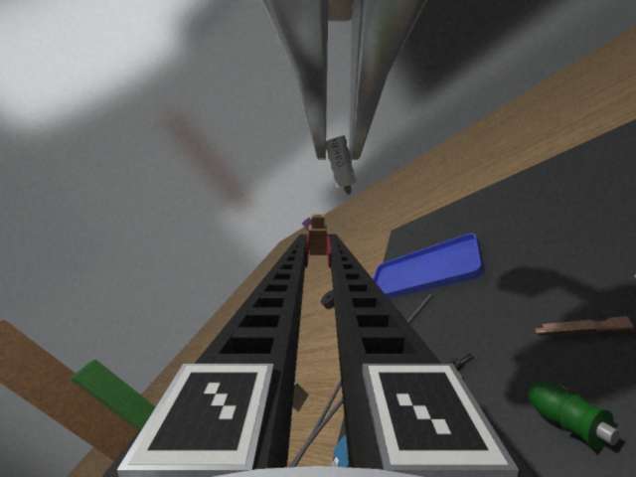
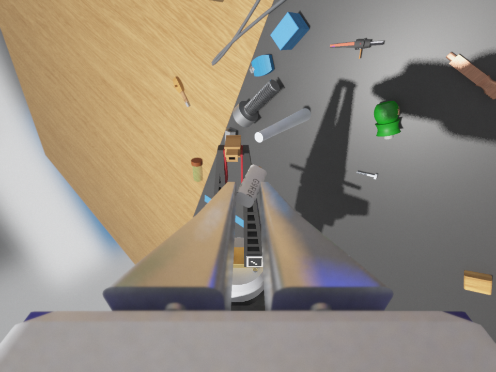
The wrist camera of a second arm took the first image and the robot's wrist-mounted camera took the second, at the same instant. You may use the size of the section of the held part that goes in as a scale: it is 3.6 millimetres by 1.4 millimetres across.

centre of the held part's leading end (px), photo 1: (349,194)
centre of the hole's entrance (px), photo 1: (317,215)
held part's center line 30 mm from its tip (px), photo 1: (334,139)
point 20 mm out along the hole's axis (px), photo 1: (317,180)
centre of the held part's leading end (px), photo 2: (260,166)
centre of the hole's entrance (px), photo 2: (232,158)
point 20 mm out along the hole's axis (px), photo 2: (230,177)
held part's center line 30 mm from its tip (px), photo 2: (244,199)
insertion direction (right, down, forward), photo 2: [0.00, -0.65, 0.76]
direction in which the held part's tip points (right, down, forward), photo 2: [0.30, -0.61, 0.73]
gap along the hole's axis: 12.0 mm
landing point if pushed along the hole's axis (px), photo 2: (259,155)
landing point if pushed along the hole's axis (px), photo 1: (348,214)
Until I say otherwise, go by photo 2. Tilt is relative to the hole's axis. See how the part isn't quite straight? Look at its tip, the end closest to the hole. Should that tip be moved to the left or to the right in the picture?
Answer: Left
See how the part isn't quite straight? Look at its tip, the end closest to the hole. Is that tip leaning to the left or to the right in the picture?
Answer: Right
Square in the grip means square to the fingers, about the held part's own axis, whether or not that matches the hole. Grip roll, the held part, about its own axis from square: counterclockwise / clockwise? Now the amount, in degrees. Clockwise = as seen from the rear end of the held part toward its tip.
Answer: Hard to tell from this view: probably between 66.0 degrees clockwise and 16.0 degrees clockwise. I'd look again from closer, or from another side.
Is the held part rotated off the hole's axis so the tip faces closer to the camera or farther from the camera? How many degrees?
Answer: farther, 0.1 degrees
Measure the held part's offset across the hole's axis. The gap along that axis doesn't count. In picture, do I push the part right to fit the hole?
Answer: No
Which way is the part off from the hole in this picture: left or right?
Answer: right
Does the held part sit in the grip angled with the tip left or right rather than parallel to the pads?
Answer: right
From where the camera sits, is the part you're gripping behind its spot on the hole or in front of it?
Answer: In front
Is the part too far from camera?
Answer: No
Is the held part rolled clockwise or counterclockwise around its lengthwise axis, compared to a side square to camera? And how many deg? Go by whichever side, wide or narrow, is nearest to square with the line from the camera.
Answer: Can't tell exactly from this view: probably between 26.0 degrees clockwise and 23.0 degrees counterclockwise. I'd look again from closer, or from another side.
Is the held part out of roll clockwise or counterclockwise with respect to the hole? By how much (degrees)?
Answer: Hard to tell from this view: probably between 42.0 degrees clockwise and 8.0 degrees counterclockwise. A closer look or another angle would help.
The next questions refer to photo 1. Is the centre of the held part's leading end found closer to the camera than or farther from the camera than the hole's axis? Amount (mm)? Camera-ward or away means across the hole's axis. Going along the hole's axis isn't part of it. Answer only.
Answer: farther, 3.0 mm
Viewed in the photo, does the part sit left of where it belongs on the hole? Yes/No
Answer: No
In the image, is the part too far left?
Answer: No
